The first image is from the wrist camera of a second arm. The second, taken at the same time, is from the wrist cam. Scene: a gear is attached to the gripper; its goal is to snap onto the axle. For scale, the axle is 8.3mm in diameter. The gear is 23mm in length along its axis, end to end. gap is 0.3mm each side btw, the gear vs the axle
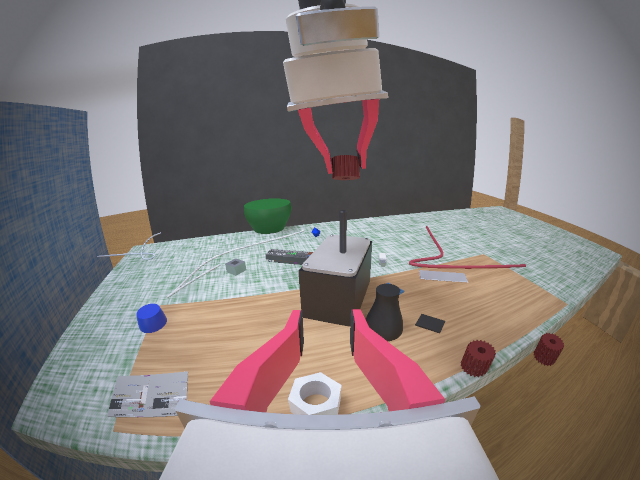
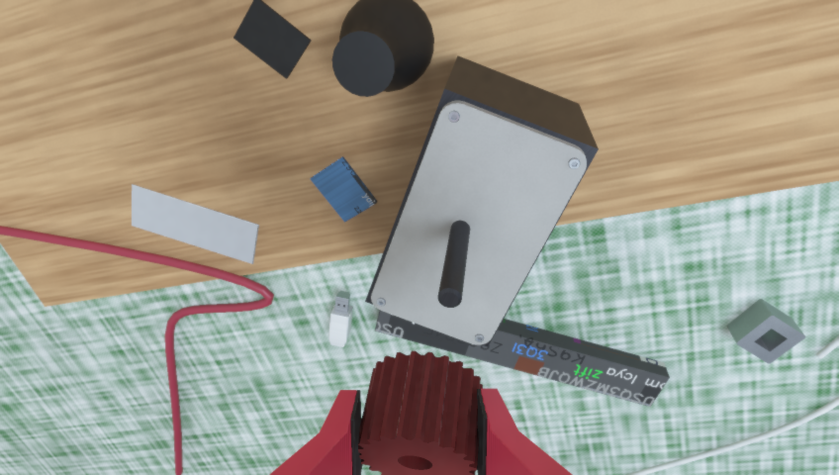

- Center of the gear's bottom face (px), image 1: (345, 178)
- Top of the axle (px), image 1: (343, 210)
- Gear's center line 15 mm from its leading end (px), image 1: (345, 165)
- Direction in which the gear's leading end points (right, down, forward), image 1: [0.01, 1.00, 0.06]
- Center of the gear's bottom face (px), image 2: (427, 380)
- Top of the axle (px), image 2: (449, 299)
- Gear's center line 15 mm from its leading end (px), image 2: (419, 432)
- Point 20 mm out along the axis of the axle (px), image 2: (443, 337)
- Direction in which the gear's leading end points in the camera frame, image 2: [0.14, -0.72, 0.68]
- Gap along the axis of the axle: 37.4 mm
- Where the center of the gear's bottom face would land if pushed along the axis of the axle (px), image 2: (440, 302)
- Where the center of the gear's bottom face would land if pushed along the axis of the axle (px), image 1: (345, 210)
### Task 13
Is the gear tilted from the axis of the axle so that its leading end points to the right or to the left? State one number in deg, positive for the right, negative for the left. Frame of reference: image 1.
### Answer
1
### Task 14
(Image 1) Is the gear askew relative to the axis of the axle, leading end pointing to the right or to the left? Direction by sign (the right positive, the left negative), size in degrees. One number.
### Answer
1
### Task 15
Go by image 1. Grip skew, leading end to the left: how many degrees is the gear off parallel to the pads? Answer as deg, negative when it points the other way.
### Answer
9
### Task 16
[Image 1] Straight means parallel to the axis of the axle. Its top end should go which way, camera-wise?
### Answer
Toward the camera.
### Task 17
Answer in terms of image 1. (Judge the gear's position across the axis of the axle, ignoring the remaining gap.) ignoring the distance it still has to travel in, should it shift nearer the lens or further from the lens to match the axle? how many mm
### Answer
nearer the lens, 1.7 mm
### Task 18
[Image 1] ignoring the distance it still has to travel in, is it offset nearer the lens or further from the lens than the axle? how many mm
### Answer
further from the lens, 1.7 mm
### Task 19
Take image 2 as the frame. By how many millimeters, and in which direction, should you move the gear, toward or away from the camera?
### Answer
1.7 mm toward the camera
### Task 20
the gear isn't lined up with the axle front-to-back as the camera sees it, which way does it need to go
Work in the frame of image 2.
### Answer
forward, toward the camera
